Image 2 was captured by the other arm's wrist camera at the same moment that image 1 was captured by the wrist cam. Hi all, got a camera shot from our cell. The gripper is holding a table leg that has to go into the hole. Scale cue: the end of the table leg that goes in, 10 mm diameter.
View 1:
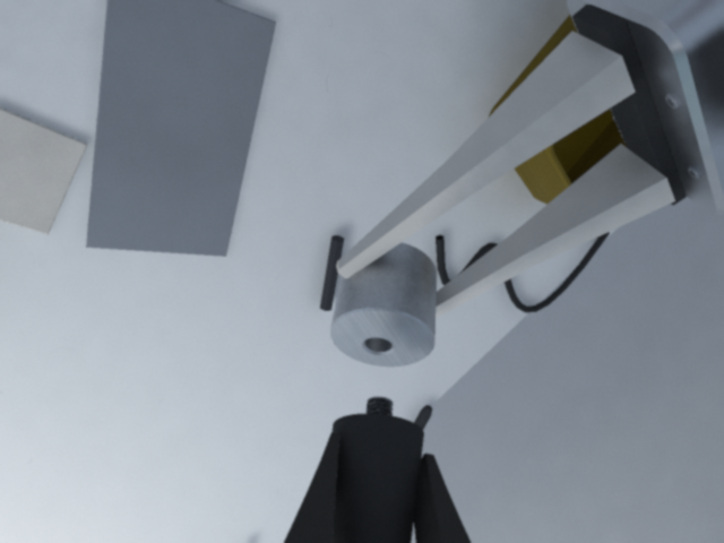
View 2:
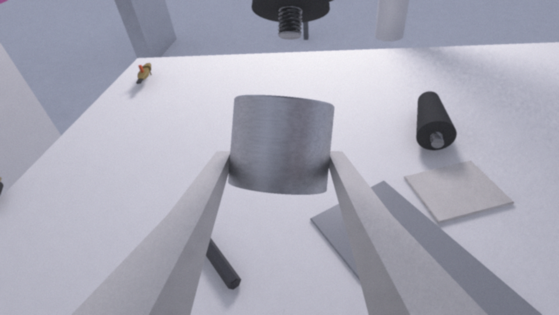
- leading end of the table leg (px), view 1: (380, 401)
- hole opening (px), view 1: (378, 346)
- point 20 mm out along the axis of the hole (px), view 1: (372, 391)
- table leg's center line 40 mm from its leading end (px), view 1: (371, 524)
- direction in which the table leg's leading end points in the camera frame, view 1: [0.09, -0.78, 0.62]
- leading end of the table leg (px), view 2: (289, 36)
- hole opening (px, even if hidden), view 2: (277, 102)
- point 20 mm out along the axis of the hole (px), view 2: (281, 55)
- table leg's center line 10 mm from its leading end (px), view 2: (290, 11)
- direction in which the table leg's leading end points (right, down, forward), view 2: [-0.03, 1.00, 0.06]
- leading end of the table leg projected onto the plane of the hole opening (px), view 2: (284, 101)
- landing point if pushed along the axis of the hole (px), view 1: (386, 339)
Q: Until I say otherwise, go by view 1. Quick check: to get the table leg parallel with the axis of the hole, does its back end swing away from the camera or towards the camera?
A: towards
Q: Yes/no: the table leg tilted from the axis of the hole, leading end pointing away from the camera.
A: no
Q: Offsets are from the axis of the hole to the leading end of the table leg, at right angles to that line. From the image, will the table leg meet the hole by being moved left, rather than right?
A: Yes
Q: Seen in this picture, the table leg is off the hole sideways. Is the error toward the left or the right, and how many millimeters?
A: Toward the right, 3.1 mm
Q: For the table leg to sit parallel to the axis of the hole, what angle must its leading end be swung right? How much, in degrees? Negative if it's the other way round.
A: 2
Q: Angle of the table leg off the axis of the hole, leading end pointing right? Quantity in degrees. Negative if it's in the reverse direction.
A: -2
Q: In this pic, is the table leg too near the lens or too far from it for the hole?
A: Too near
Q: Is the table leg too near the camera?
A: Yes
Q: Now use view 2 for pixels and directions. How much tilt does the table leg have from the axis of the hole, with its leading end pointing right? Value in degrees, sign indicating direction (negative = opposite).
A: 3
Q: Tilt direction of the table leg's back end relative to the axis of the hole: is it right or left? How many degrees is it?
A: left, 3°
